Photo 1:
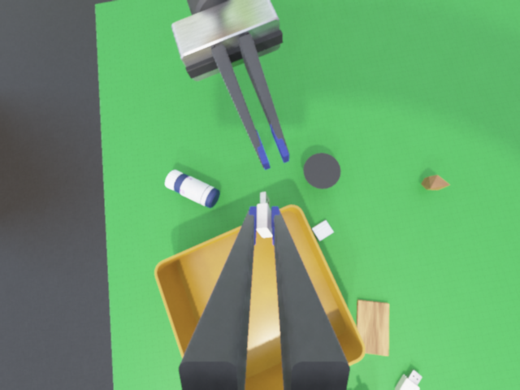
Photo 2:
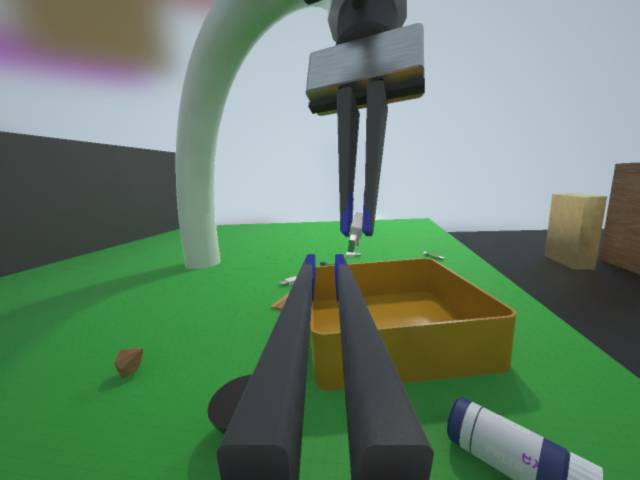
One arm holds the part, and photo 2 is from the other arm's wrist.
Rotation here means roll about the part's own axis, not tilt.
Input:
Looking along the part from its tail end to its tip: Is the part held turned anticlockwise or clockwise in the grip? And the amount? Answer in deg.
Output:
16° anticlockwise
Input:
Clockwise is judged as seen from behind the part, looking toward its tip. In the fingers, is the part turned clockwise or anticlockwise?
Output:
anticlockwise
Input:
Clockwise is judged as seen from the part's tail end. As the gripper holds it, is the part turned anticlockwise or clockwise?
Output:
anticlockwise
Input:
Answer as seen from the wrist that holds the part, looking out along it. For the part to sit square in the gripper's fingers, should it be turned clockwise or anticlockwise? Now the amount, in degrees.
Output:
16° clockwise
